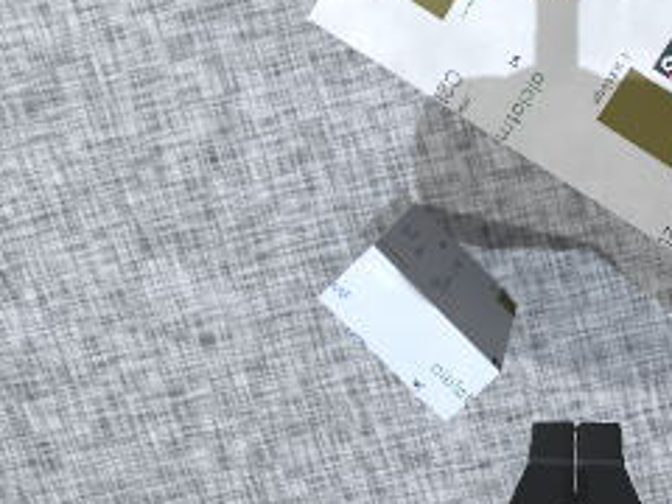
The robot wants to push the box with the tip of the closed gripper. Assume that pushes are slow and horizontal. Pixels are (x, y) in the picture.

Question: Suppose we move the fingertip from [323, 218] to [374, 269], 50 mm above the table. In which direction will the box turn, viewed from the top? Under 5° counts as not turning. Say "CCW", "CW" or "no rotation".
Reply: no rotation
